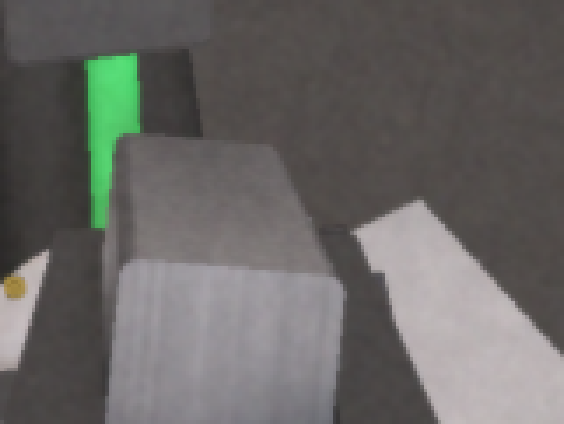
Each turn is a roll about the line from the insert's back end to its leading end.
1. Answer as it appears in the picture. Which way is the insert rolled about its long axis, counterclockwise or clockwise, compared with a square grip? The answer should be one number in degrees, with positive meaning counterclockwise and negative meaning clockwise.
-4.3
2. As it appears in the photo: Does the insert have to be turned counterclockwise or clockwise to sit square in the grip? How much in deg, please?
Counterclockwise, 4.3 degrees
